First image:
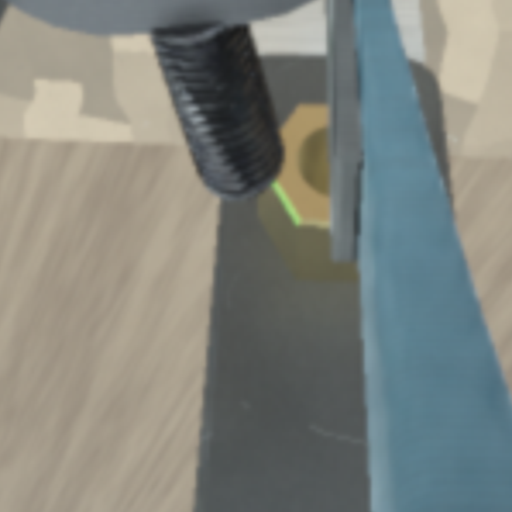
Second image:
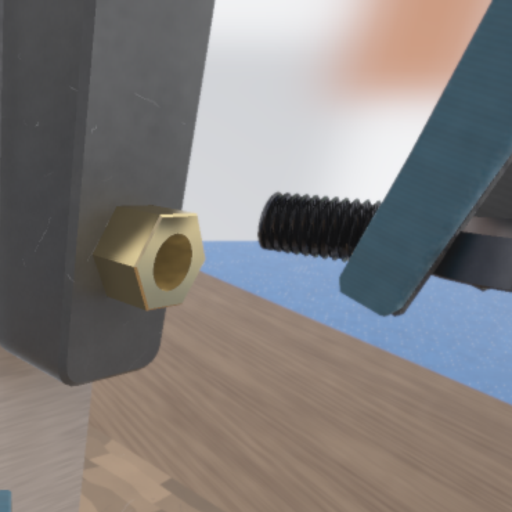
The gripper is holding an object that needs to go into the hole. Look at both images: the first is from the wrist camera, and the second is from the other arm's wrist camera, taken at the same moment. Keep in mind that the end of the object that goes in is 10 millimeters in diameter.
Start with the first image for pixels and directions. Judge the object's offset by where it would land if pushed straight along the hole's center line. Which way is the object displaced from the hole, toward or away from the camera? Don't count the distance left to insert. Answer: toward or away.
toward
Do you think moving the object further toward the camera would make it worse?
Yes
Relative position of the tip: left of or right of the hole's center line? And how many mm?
left, 11.2 mm
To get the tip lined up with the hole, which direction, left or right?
right
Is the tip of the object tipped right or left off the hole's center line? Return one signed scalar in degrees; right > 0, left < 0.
11
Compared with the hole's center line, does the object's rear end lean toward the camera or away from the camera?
toward
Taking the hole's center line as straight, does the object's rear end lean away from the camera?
no
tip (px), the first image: (242, 162)
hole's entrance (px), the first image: (340, 160)
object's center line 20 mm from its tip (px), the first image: (203, 39)
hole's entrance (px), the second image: (173, 262)
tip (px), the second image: (269, 221)
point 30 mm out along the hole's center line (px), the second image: (325, 304)
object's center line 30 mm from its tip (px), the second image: (470, 245)
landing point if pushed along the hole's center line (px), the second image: (220, 212)
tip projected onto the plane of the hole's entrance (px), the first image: (242, 221)
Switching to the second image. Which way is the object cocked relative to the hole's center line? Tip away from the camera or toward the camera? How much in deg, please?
toward, 10°
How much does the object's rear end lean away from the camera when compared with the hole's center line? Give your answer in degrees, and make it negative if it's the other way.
10
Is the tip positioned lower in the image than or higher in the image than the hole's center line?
higher
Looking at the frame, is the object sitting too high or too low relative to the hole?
Too high
